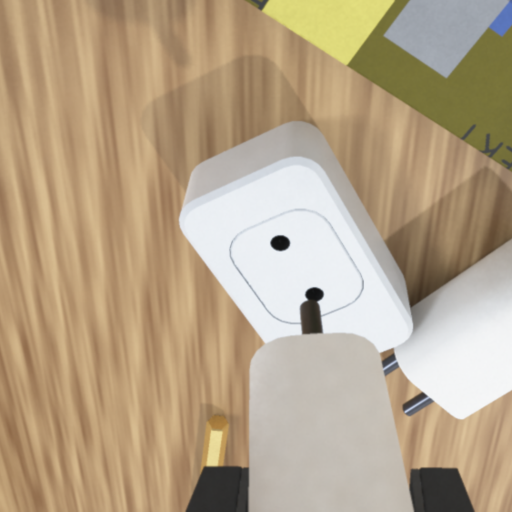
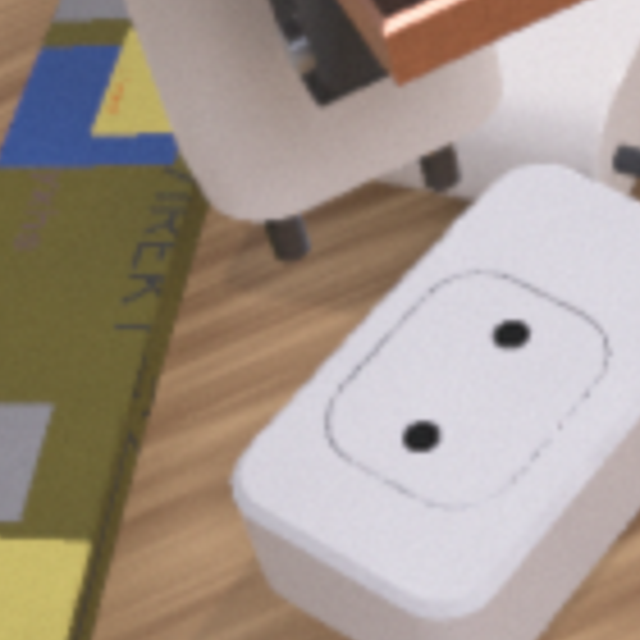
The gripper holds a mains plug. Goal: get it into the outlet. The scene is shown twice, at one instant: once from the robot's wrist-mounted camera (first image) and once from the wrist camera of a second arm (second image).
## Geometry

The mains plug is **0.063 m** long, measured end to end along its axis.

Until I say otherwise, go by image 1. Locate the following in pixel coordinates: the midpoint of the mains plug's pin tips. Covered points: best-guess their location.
[310, 341]

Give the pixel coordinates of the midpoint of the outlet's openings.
[297, 269]

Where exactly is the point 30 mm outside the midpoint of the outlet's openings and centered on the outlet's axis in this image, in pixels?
[296, 352]

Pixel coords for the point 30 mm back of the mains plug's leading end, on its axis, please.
[321, 454]

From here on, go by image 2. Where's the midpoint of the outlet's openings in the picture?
[467, 384]

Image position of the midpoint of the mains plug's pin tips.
[368, 215]

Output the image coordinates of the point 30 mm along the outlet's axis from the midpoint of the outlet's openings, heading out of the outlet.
[437, 229]

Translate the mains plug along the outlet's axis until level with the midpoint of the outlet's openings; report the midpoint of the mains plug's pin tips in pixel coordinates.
[408, 390]

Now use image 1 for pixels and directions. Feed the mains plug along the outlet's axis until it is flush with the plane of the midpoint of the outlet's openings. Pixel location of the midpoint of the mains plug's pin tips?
[309, 248]

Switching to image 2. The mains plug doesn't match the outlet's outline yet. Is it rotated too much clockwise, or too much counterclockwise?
It's rotated too much clockwise.

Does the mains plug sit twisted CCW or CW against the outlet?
It sits twisted 27° CW.

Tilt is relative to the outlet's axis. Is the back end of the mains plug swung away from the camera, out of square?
Yes

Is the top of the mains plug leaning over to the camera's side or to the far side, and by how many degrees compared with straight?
To the far side, 3 degrees.

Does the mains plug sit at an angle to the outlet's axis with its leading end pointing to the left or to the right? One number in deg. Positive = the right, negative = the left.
3

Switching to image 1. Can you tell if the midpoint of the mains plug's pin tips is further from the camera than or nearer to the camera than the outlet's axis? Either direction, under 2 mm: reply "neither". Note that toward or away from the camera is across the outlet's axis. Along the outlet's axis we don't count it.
Nearer

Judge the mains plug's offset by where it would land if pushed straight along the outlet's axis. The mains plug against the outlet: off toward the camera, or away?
toward the camera

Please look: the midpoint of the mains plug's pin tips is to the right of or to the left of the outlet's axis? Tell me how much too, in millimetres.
Right, 3.0 mm
